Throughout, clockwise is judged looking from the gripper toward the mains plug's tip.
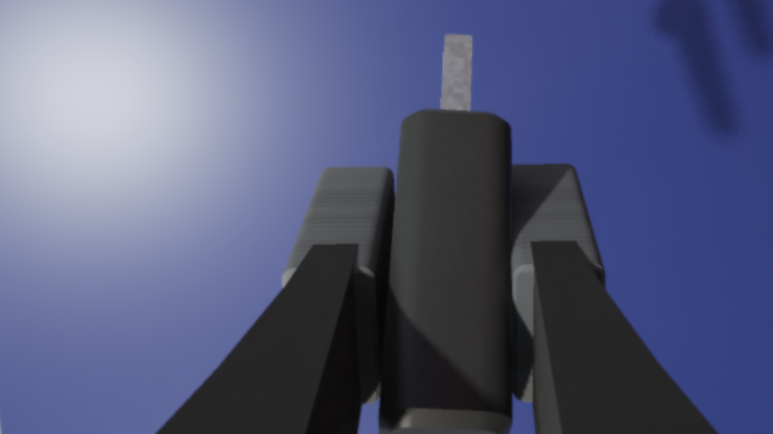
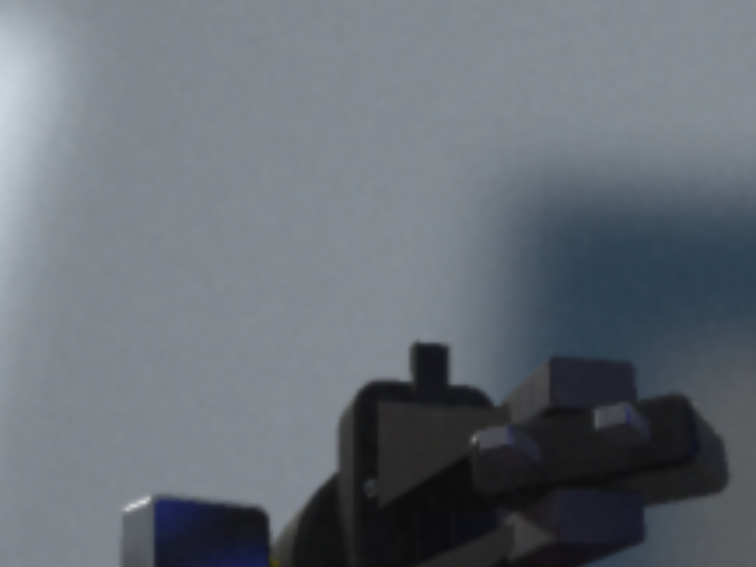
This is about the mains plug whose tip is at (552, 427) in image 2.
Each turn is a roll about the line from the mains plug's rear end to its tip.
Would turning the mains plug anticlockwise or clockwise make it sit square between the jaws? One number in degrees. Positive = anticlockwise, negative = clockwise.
4
